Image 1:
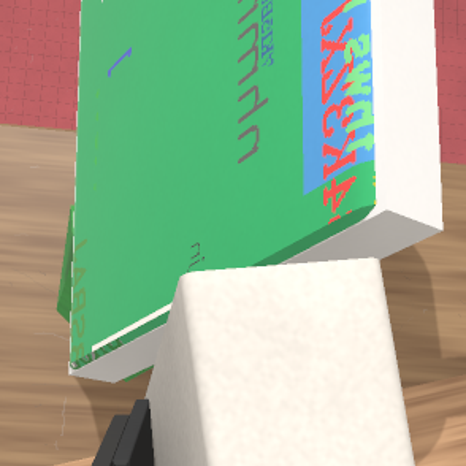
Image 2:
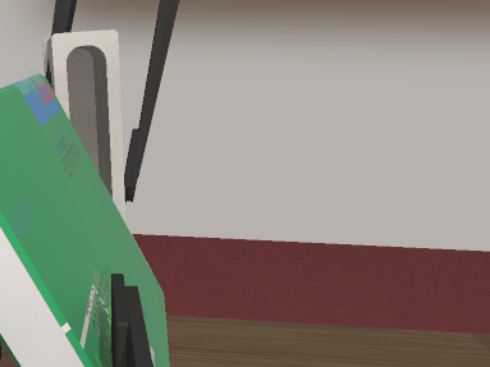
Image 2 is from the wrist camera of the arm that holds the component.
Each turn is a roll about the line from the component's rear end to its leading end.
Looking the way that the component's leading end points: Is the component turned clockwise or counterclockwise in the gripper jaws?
counterclockwise
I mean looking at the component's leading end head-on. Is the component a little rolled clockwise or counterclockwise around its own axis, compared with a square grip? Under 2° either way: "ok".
clockwise
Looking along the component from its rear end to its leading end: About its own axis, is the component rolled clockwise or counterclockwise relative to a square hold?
counterclockwise
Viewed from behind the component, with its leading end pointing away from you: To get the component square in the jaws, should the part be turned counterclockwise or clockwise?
clockwise
